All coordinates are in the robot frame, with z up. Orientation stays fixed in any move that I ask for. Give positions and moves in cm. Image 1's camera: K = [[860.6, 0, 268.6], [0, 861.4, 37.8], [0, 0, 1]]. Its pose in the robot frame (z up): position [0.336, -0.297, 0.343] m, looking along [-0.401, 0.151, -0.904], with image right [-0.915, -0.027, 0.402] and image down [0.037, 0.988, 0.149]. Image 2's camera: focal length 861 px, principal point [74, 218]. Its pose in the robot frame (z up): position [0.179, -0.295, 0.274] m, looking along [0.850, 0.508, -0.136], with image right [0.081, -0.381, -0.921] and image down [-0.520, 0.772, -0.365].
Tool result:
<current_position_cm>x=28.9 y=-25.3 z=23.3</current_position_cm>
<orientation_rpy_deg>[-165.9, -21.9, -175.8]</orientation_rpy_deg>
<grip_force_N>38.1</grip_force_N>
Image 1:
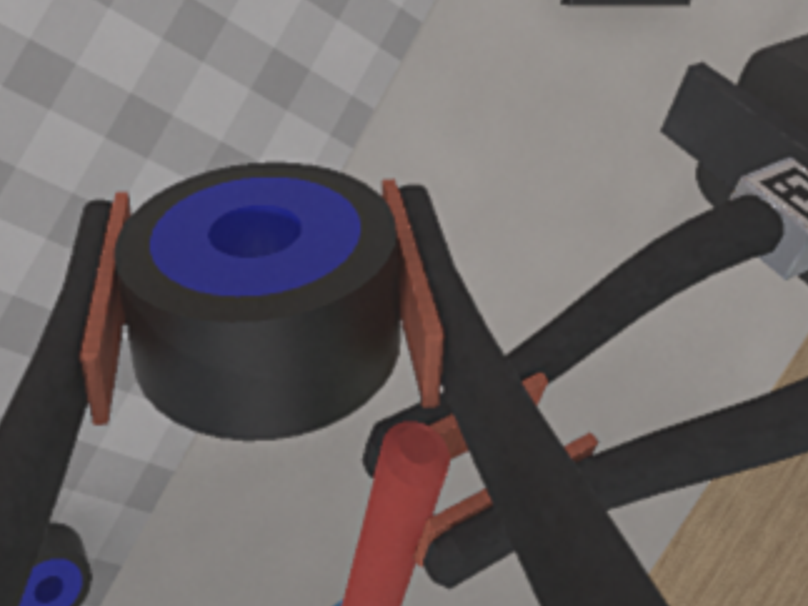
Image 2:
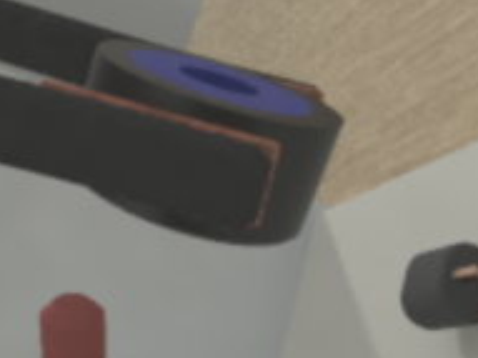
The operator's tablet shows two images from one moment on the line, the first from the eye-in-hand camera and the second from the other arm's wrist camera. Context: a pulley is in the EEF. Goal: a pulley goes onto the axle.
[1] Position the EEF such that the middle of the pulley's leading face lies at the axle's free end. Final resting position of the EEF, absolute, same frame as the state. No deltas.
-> x=27.1 y=-24.0 z=24.4
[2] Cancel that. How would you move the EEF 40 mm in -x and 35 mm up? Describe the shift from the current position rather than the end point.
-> x=-4.0 y=0.0 z=3.5
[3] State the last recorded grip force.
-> 38.1 N
